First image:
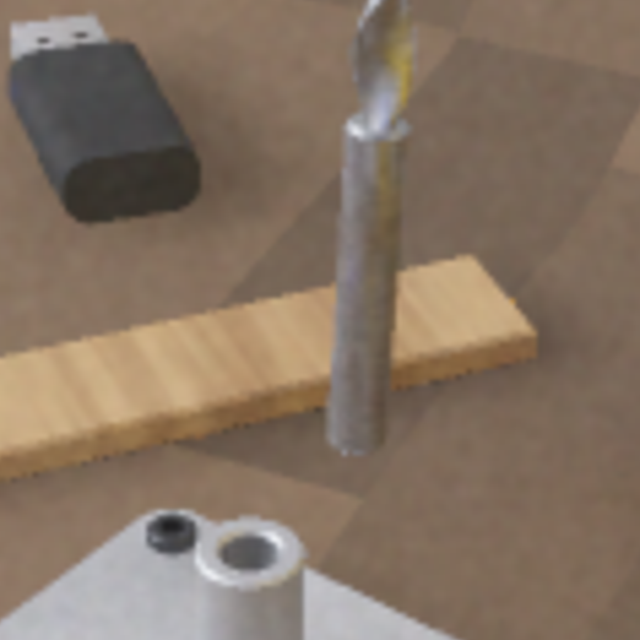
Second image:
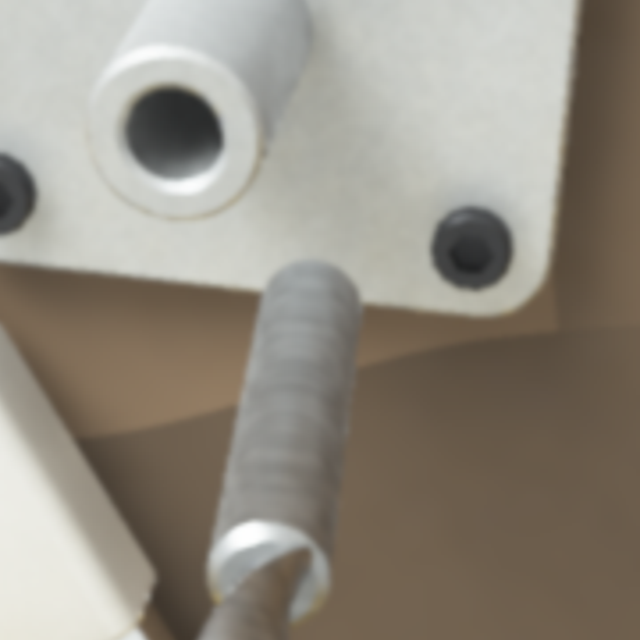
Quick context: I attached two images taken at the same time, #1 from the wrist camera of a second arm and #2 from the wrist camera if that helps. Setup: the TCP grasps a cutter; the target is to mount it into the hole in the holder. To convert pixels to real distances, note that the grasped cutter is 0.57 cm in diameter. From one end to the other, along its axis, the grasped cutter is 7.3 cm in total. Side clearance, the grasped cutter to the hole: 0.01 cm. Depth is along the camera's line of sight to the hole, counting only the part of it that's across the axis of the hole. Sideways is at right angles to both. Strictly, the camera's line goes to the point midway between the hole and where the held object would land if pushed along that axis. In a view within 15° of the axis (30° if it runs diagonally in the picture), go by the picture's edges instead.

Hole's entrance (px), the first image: x=249, y=549
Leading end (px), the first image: x=356, y=442
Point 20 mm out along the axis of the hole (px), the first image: x=248, y=376
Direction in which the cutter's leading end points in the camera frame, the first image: [-0.06, 0.75, 0.66]
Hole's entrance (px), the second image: x=172, y=137
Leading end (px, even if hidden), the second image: x=312, y=302
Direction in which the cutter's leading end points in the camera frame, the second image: [0.01, -0.51, 0.86]
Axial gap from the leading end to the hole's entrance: 9.5 mm
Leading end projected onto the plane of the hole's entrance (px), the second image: x=334, y=239
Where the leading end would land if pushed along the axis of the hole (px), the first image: x=354, y=521

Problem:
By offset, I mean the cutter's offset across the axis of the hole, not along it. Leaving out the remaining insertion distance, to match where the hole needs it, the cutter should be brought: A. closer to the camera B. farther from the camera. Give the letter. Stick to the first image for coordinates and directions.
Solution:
A

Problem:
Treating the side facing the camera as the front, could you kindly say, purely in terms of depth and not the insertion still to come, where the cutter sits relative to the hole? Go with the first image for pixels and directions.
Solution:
Behind it

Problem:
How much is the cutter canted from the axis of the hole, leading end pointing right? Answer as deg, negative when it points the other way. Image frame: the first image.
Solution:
-2

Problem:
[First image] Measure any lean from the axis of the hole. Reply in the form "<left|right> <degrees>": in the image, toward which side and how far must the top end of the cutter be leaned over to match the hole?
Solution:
left 2

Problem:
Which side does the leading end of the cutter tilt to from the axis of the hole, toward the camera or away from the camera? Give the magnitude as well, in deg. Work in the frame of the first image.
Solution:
4 degrees toward

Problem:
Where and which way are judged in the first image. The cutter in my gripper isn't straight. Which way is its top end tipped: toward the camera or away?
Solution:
Away from the camera.

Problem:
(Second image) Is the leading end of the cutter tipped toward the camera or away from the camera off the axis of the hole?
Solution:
Away

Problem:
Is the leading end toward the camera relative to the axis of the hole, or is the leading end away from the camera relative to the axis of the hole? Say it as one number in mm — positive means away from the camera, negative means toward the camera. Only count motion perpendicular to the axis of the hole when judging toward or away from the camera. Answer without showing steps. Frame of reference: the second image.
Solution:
1.6

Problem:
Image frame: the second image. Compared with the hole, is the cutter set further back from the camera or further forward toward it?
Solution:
Further back
